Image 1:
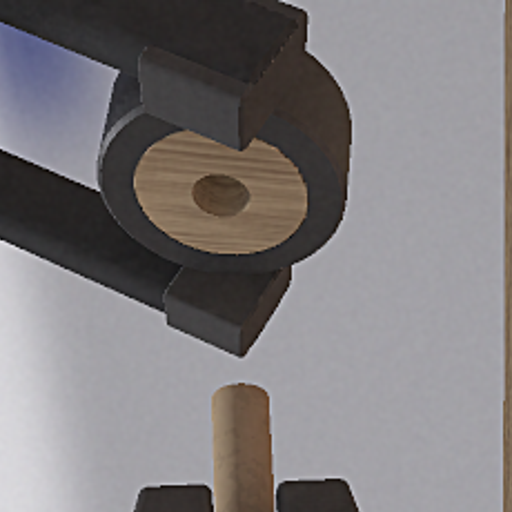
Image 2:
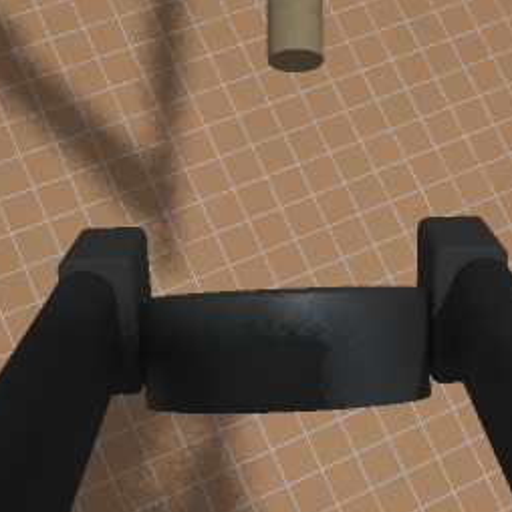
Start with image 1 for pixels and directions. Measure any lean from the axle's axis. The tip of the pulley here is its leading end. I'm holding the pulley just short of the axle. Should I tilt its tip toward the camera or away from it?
Away from the camera.
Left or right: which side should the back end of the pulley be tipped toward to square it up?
Left
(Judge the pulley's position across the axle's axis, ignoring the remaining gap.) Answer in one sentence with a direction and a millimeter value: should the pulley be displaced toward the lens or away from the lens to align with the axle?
It should be displaced 2 mm away from the lens.
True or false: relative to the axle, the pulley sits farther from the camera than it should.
False
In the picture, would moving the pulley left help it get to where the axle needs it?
No
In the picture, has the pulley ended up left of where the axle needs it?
Yes
